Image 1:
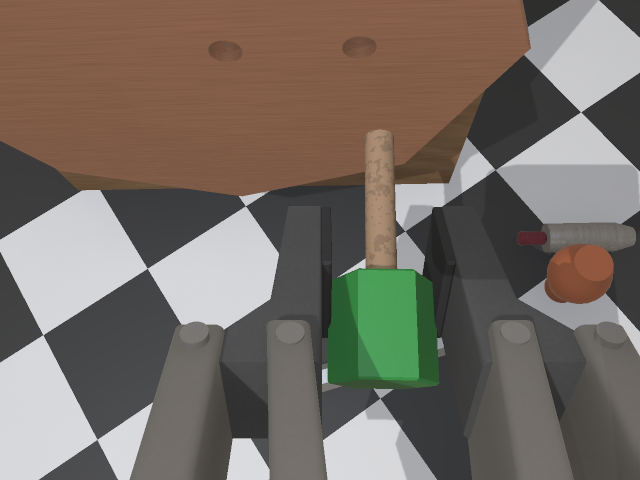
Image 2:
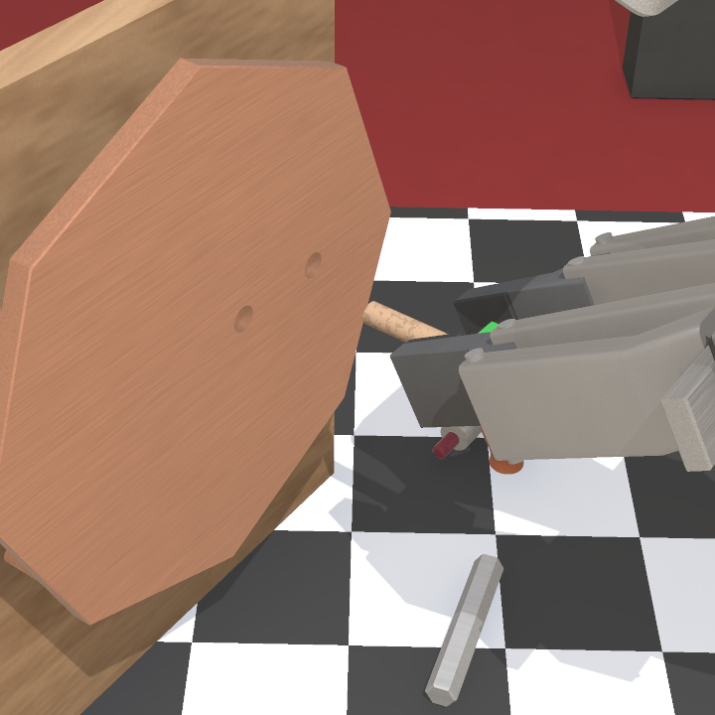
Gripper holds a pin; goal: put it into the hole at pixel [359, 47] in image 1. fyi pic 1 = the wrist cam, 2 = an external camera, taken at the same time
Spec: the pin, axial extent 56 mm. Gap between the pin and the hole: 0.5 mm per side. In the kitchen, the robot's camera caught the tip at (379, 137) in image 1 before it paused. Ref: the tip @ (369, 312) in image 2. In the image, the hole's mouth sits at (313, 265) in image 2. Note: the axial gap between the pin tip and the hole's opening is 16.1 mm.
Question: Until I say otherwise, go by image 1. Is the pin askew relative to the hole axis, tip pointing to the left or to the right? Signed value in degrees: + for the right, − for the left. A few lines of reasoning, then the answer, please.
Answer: Tip at (379, 137)
50 mm back along its center line: (382, 354)
If it were straight, that would be at (387, 354)
The difference has a component of 4.6 px to the left
At about 4.93 px/mm, that's 4.6 / 4.93 = 0.9 mm
Its tail end leans asin(0.9 / 50) = 1° that way, so its tip points to the right
Answer: 1
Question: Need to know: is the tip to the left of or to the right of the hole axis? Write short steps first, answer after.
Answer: Tip at (379, 137), hole at (359, 47)
Gap along the axis ≈ 16.1 mm
Pushed straight in, it lands at (376, 78)
Its miss has a component of 16.5 px to the right
Scale that way ≈ 4.33 px/mm
Offset = 16.5 / 4.33 = 3.8 mm
Answer: Right
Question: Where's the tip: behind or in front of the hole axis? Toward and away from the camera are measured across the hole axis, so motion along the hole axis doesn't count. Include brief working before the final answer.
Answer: Image 1: tip at (379, 137), hole at (359, 47)
Image 2: tip at (369, 312), hole at (313, 265)
Let g be the gap along the axis, d the offset away from image 1's camera, and s the offset to the right in image 1
s ≈ 3.8 mm
In image 1 it looks 19.9 mm out along the axis: 0.79 g + 0.61 d - 0.01 s = 19.9
In image 2 it looks 5.8 mm across the axis (down is positive): 0.72 d - 0.7 s = 5.8
Solving: g = 16.2 mm, d = 11.8 mm
Answer: Behind
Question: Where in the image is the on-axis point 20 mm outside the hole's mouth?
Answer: (361, 126)
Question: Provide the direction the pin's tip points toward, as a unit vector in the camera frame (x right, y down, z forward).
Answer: [0.02, -0.94, 0.33]
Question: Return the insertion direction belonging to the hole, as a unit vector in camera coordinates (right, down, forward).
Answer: [0.00, -0.94, 0.33]
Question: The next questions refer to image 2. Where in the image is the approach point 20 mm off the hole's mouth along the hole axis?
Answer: (373, 290)
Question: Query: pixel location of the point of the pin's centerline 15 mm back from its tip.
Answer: (414, 332)
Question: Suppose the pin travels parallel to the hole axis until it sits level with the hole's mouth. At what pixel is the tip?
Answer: (322, 292)
